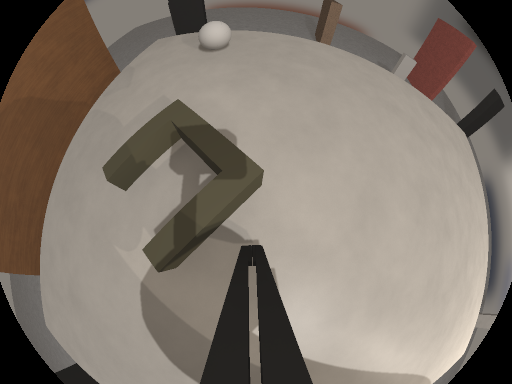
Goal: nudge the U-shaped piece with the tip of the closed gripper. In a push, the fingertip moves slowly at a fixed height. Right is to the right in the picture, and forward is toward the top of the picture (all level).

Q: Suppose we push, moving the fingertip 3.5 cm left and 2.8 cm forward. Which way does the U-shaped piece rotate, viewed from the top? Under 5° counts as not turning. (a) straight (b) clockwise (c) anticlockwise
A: a
